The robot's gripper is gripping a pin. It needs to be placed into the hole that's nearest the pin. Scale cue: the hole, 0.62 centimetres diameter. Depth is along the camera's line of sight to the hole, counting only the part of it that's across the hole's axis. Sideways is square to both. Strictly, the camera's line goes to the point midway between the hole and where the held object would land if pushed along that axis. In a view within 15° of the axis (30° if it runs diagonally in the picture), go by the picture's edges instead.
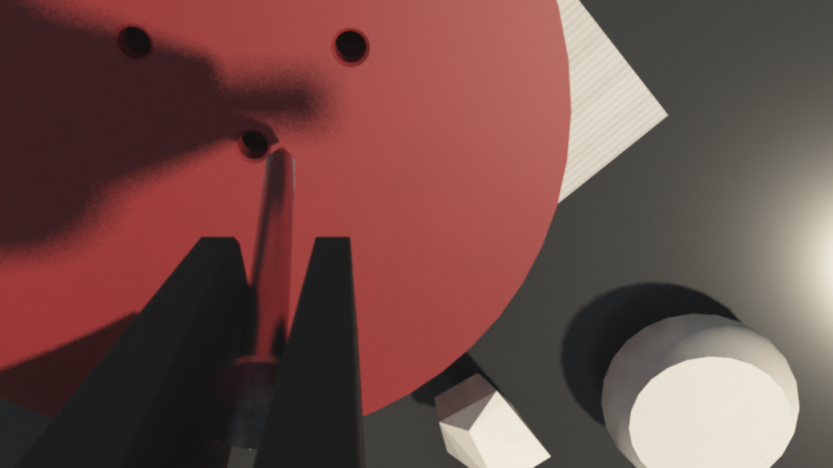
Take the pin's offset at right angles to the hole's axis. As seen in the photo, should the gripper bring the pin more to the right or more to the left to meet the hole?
It should bring it more to the left.
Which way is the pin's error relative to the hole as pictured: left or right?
Right
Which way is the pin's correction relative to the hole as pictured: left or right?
Left
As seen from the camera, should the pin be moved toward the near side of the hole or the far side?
far
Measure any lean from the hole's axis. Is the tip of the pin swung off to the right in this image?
No.
